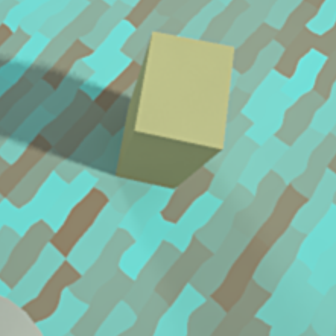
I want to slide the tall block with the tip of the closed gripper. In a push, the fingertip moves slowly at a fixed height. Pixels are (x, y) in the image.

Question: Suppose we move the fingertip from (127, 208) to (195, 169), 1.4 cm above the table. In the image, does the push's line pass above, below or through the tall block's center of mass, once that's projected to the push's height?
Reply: Below it

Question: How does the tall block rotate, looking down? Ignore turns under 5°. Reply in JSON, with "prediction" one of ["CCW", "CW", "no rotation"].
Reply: {"prediction": "CCW"}
